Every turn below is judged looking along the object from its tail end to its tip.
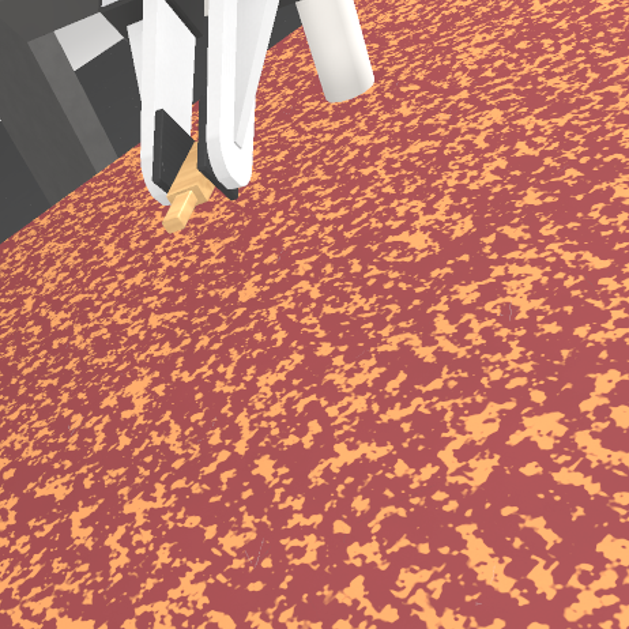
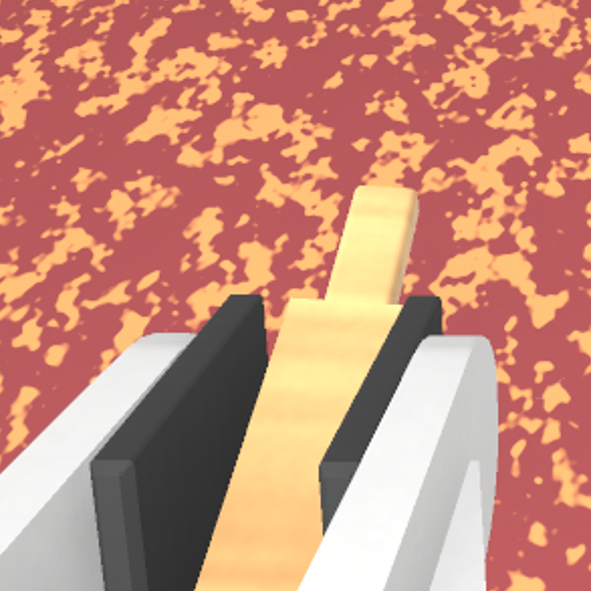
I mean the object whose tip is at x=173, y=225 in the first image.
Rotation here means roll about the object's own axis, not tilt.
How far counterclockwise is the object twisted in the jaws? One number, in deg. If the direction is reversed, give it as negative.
-6.2

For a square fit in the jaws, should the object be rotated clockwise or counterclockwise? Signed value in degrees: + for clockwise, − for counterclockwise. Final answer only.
-6.2
